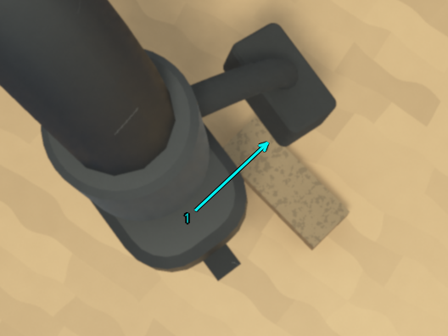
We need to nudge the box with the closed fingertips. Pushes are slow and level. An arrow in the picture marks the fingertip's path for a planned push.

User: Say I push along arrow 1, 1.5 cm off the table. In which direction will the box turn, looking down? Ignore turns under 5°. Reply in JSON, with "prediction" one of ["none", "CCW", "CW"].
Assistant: {"prediction": "CW"}
